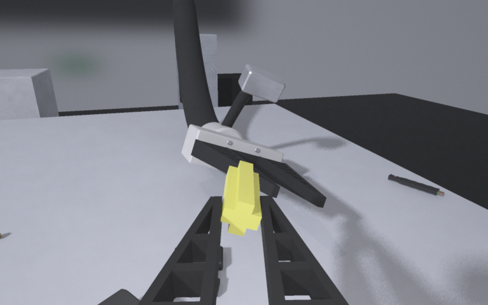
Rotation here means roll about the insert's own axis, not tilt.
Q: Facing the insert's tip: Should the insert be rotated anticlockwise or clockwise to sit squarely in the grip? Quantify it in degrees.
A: 16.7 deg clockwise

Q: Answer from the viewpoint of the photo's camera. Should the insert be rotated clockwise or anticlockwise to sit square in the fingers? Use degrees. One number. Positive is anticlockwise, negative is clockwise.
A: 16.7

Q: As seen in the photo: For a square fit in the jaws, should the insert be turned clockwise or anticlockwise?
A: Anticlockwise
